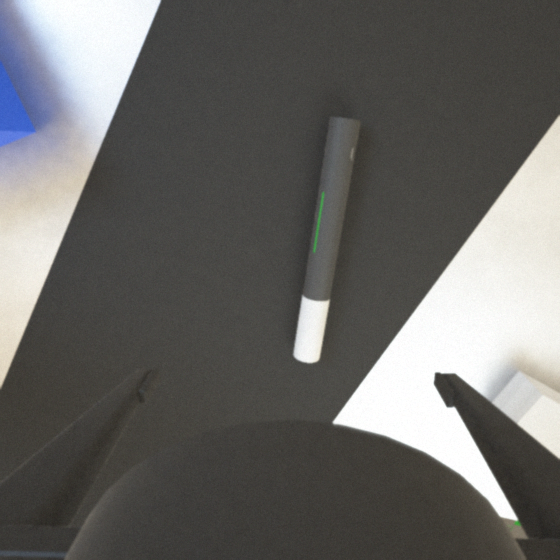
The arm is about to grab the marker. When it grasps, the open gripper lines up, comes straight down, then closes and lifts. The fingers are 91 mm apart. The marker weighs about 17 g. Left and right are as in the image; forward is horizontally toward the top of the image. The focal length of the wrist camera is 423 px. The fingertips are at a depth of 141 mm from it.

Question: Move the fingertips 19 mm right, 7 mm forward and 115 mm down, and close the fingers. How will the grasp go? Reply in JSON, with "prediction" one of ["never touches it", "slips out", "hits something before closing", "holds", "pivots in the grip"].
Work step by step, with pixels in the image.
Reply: Open fingertips: (250, 262) and (406, 262)
Their height above the table: 7 mm
Way in: clear.
The fingers overlap it by 9 mm from their tips.
Width at the pads: 15 mm
Once gripped, the pads press on it about 5° from head-on.
Weight: about 17 g
Center of mass: (324, 248), 9 mm horizontally from the middle of where it's gripped
The pads can hold that.
Answer: {"prediction": "holds"}

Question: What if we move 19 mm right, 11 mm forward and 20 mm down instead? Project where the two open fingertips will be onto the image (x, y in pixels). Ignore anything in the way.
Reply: (223, 321) and (471, 323)

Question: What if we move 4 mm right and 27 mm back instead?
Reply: (177, 441) and (435, 446)

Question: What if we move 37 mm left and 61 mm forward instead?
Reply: (19, 191) and (328, 190)

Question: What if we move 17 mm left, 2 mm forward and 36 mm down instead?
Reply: (145, 323) and (364, 325)

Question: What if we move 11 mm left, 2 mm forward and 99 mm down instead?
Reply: (193, 279) and (357, 279)

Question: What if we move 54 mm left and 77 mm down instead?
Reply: (100, 294) and (277, 295)

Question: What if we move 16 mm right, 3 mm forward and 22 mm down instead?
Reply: (217, 337) and (457, 340)
